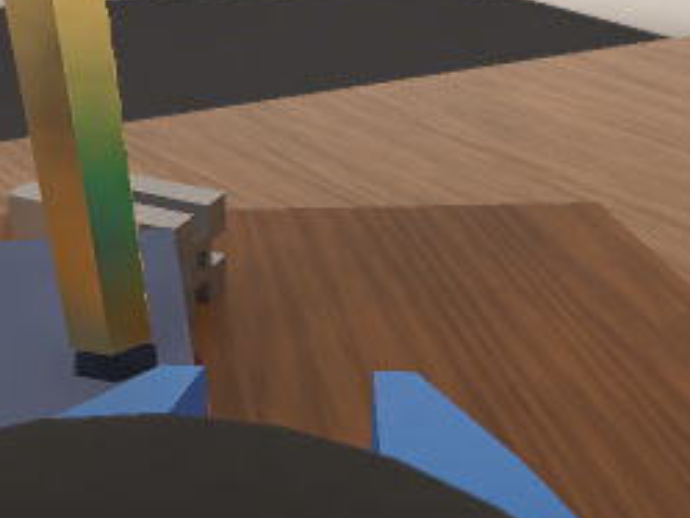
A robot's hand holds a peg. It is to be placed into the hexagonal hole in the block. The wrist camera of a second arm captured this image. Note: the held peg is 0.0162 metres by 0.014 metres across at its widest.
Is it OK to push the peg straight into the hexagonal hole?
Yes. It's lined up and straight, so guide it straight in.
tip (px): (111, 333)
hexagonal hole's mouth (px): (116, 358)
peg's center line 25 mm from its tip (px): (89, 201)
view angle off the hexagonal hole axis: 60 degrees
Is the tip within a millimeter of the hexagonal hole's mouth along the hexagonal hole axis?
no
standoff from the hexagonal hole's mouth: 5.3 mm
